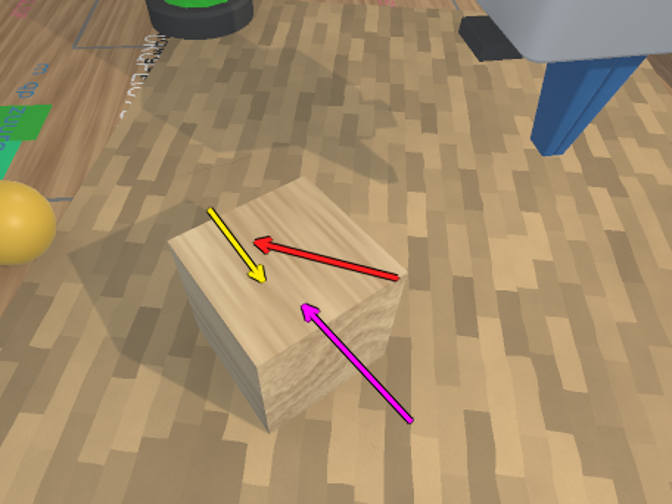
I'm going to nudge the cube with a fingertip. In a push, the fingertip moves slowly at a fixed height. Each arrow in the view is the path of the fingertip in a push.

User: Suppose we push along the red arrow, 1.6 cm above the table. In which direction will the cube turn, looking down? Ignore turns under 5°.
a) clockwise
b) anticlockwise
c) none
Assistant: b
